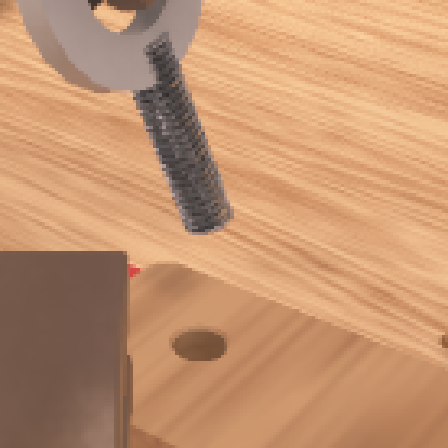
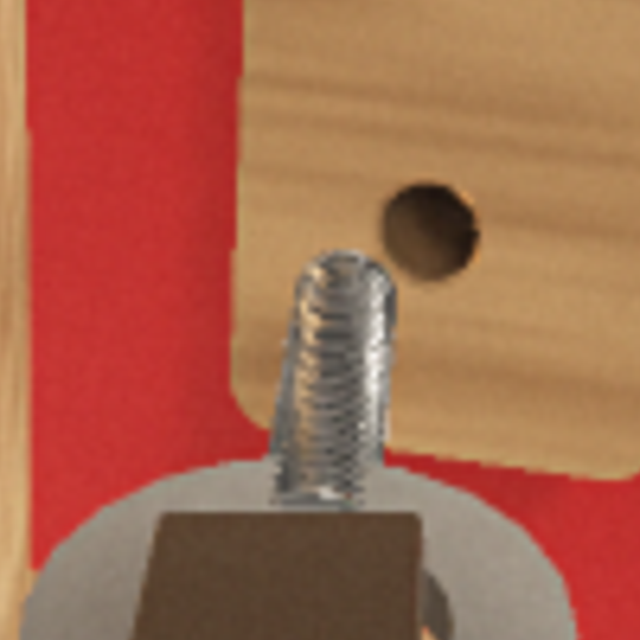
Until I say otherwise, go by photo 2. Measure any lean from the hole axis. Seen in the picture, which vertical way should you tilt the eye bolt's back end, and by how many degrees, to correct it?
Up, 18°
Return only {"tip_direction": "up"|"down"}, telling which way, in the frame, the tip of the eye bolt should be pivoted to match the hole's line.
{"tip_direction": "down"}
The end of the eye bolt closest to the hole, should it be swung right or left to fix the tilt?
It should be swung right.
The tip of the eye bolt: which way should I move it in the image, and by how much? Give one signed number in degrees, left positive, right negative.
-9°
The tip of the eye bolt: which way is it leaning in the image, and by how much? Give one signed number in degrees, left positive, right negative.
9°
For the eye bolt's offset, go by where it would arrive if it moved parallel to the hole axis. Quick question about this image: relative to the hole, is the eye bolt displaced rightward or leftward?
It's displaced leftward.
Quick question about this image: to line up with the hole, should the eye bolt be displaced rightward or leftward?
It should be displaced rightward.
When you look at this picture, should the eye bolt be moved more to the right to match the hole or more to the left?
right
